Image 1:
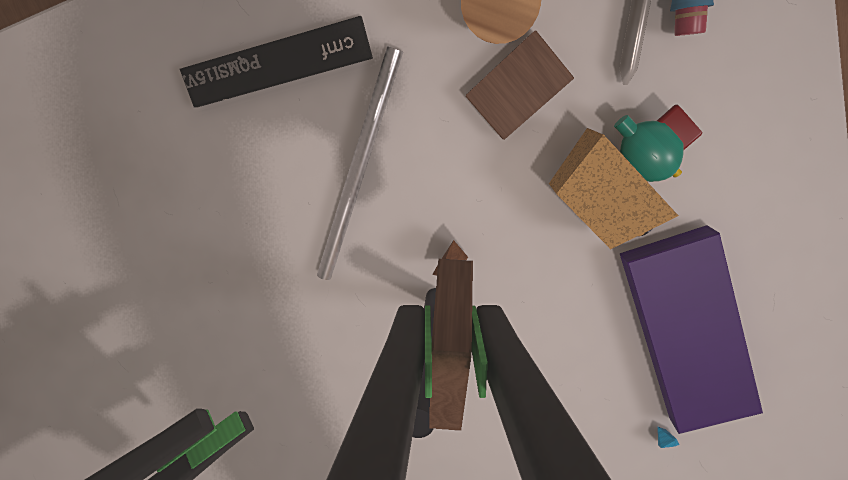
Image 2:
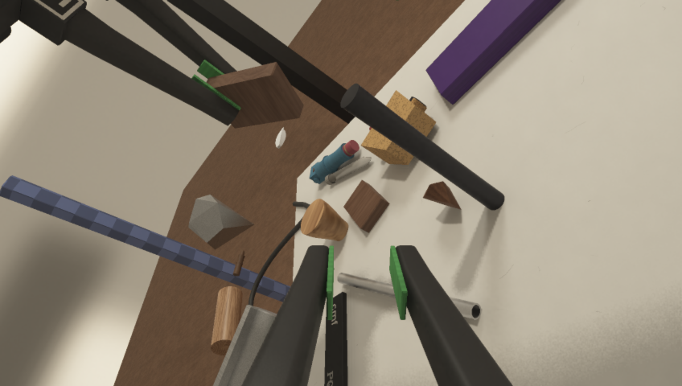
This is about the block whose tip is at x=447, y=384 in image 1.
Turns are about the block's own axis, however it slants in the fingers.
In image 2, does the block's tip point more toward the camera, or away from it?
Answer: toward
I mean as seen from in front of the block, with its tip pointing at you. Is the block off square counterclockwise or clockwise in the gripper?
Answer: counterclockwise
